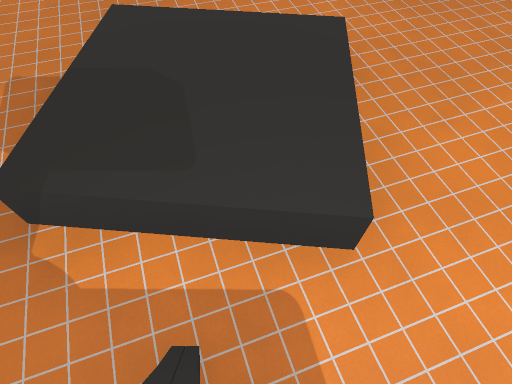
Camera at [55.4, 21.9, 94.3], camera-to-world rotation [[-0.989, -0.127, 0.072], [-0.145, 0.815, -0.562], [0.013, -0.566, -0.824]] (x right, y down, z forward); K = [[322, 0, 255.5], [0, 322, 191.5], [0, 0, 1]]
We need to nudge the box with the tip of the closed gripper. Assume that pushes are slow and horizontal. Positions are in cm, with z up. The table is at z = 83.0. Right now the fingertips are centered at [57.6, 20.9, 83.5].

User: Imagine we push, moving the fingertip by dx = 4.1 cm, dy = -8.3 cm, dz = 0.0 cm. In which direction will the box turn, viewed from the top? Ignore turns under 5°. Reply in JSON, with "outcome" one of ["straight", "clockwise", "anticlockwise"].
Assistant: {"outcome": "clockwise"}
